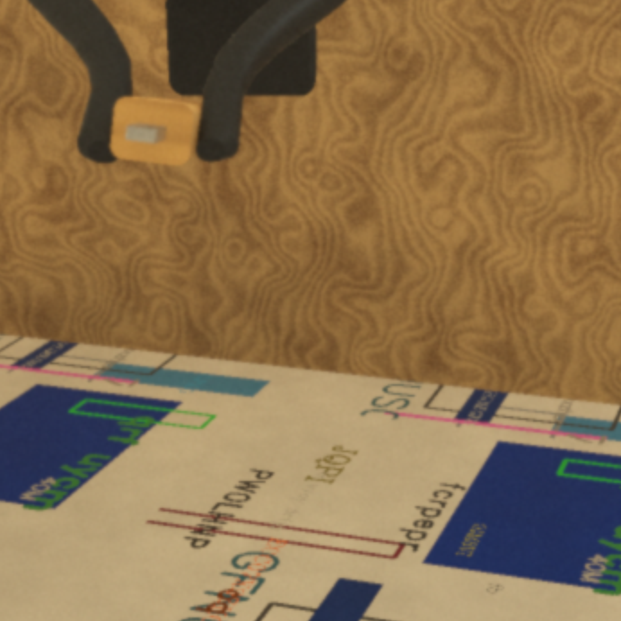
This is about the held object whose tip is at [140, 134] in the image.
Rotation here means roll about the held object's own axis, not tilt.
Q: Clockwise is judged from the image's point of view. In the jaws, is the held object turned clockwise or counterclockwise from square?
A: Clockwise

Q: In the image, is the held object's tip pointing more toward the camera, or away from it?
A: Toward
